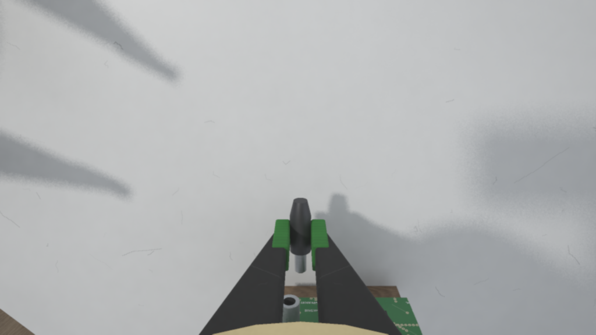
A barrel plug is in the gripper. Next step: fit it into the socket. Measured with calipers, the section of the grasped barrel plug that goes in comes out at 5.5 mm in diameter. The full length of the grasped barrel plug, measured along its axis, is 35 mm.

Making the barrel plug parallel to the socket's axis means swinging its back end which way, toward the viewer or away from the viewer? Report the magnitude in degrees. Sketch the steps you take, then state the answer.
If it were straight, the barrel plug would be seen about 56° from end-on
It's seen about 56° from end-on
Its back end leans 56 - 56 = 0°
So: 0°
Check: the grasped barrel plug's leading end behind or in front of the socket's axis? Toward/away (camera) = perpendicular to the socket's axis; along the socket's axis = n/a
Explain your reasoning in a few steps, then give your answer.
Tip at [300, 271], socket at [289, 301]
Gap along the axis ≈ 8.7 mm
Pushed straight in, it lands at [300, 287]
Its miss has a component of 14.1 px away from the viewer
Scale that way ≈ 1.41 px/mm
Offset = 14.1 / 1.41 = 10.0 mm
So: Behind
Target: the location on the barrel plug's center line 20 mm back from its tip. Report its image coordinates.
[300, 232]
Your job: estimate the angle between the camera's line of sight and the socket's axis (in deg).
52
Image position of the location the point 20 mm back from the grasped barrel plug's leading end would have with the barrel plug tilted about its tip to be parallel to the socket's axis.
[300, 232]
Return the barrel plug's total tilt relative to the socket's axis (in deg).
0
